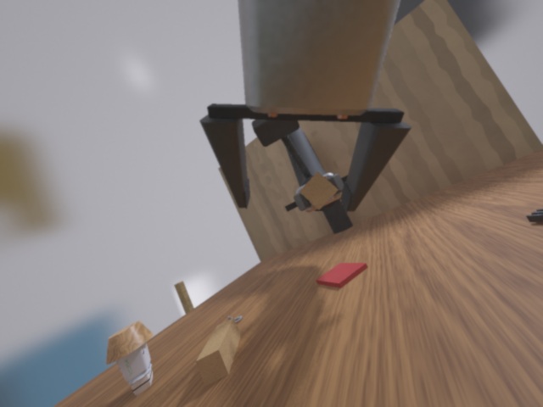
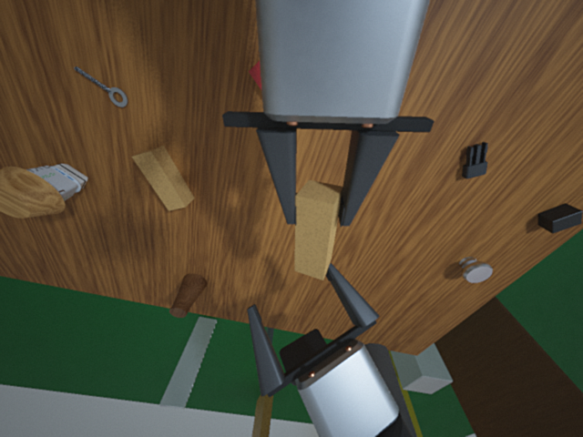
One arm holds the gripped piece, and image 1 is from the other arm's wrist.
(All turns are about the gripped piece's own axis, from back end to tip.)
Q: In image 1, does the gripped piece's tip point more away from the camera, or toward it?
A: Toward
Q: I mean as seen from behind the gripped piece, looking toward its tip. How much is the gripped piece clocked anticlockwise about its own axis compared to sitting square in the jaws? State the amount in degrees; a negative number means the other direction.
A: -20
